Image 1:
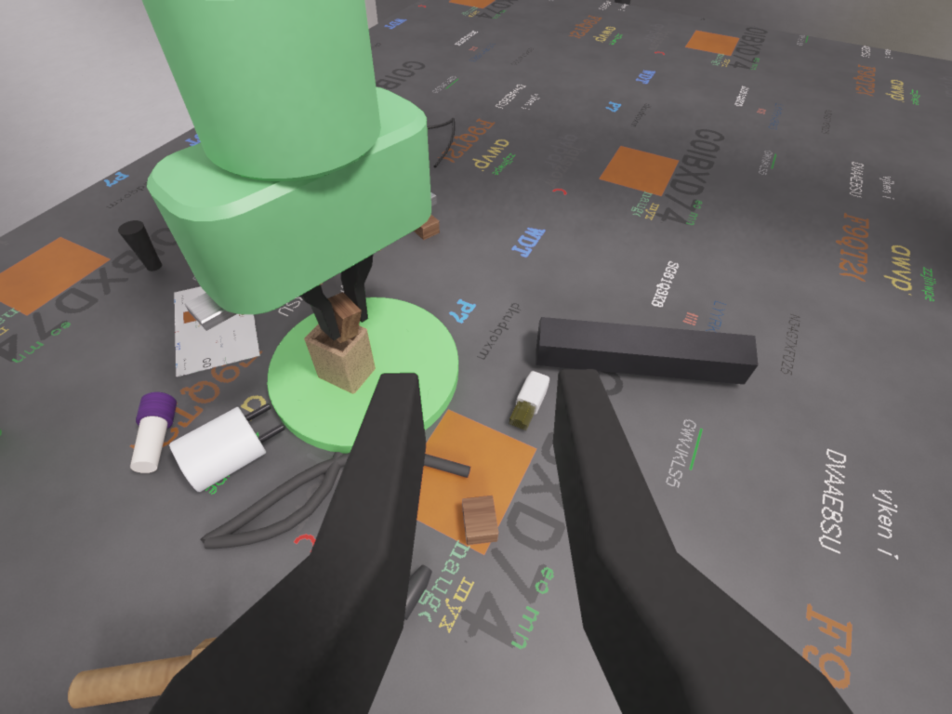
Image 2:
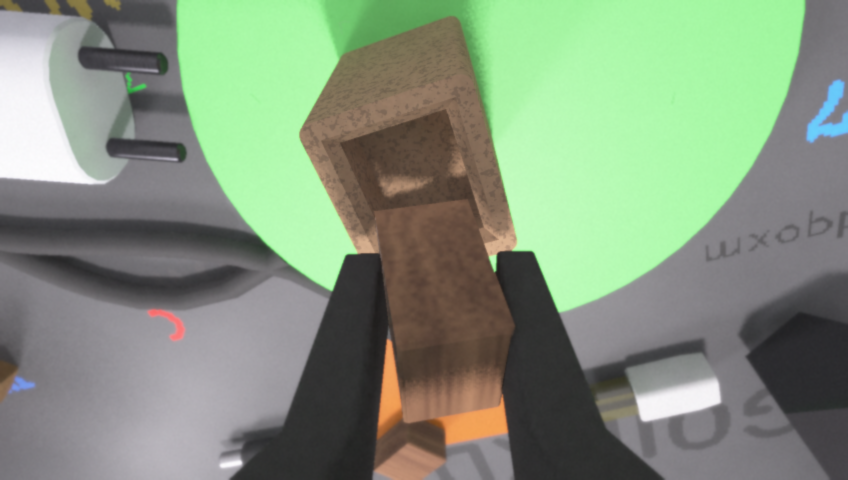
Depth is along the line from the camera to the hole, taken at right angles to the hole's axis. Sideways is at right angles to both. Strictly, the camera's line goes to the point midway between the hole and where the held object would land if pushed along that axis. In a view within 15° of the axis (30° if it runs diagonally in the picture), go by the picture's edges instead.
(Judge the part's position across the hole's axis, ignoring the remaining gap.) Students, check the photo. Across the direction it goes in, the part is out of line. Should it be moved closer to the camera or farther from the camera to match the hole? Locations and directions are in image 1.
Farther
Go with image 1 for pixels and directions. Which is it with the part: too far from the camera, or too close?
Too close to the camera, 4 mm.
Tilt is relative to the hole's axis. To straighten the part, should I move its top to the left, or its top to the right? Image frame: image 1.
Top to the left
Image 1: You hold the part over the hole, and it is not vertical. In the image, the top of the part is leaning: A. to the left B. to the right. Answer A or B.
B
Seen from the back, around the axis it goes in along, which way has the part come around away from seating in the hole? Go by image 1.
Clockwise
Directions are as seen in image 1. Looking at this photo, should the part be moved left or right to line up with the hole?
It should be moved left.
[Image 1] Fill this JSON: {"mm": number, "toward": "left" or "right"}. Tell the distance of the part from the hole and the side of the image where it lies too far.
{"mm": 3, "toward": "right"}
